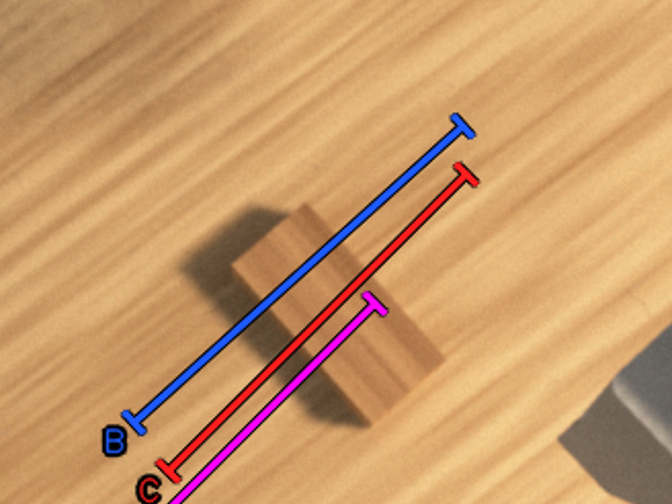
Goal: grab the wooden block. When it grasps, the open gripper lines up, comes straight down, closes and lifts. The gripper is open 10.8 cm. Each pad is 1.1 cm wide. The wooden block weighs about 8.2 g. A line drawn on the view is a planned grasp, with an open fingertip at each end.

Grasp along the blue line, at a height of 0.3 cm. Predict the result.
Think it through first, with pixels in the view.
Open fingertips: [134, 422] and [462, 126]
Way in: clear.
The fingers overlap it by 0.9 cm from their tips.
Width at the pads: 2.2 cm
Once gripped, the pads press on it head-on.
Weight: about 8.2 g
Center of mass: [337, 316], 1.4 cm horizontally from the middle of where it's gripped
The pads can hold that.
Answer: It's held firmly, and lifts cleanly.
